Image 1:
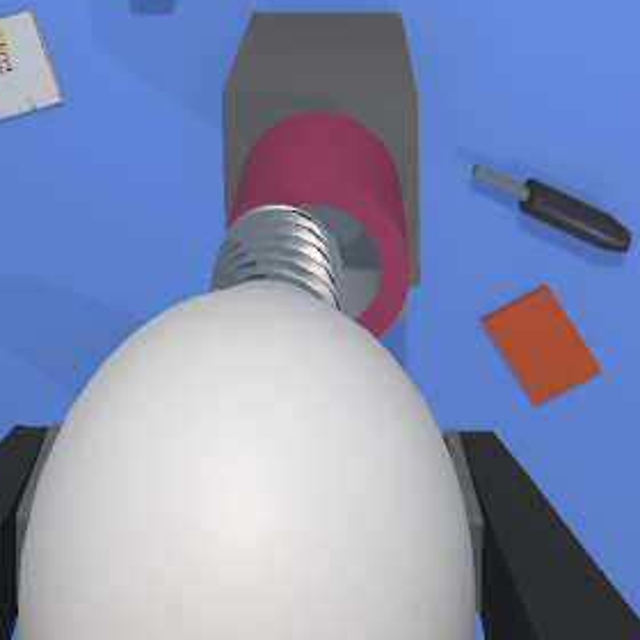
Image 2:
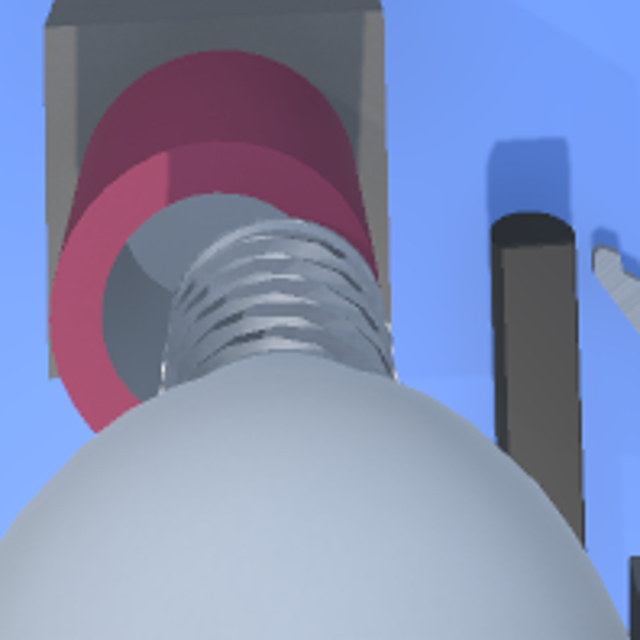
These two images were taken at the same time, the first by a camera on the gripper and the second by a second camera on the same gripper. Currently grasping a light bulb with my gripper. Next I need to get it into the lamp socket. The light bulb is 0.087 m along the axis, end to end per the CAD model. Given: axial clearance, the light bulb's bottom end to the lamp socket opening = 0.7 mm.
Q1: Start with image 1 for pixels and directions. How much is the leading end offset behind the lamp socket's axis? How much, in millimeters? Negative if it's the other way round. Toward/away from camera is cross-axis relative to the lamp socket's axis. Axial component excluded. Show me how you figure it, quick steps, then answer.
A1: Image 1: leading end at (279,261), lamp socket at (314,267)
Image 2: leading end at (277,320), lamp socket at (216,309)
Let g be the gap along the axis, d the offset away from image 1's camera, and s the offset to the right in image 1
s ≈ -7.3 mm
In image 1 it looks -0.2 mm out along the axis: 0.57 g + 0.82 d + 0.03 s = -0.2
In image 2 it looks 1.3 mm out along the axis: 0.49 g - 0.87 d - 0.07 s = 1.3
Solving: g = 0.7 mm, d = -0.5 mm
Answer: -0.5

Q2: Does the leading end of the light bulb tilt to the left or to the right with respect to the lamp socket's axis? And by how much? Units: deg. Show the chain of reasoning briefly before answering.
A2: Leading end at (279,261)
50 mm back along its center line: (255,481)
If it were straight, that would be at (246,494)
The difference has a component of 7.5 px to the right
At about 7.21 px/mm, that's 7.5 / 7.21 = 1.0 mm
Its back end leans asin(1.0 / 50) = 1° that way, so its leading end points to the left
Answer: 1° left

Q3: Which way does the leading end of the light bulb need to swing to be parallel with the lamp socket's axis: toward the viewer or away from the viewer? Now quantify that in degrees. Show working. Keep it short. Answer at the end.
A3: Leading end at (279,261)
50 mm back along its center line: (255,481)
If it were straight, that would be at (246,494)
The difference has a component of 13.5 px toward the viewer
At about 6.64 px/mm, that's 13.5 / 6.64 = 2.0 mm
Its back end leans asin(2.0 / 50) = 2° that way, so its leading end points away from the viewer
Answer: 2° toward

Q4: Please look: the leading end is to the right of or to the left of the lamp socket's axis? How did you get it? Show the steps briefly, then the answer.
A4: Leading end at (279,261), lamp socket at (314,267)
Gap along the axis ≈ 0.7 mm
Pushed straight in, it lands at (279,259)
Its miss has a component of 35.6 px to the left
Scale that way ≈ 4.9 px/mm
Offset = 35.6 / 4.9 = 7.3 mm
Answer: left
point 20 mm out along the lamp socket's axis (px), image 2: (214,421)
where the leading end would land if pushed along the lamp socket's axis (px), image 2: (277,317)
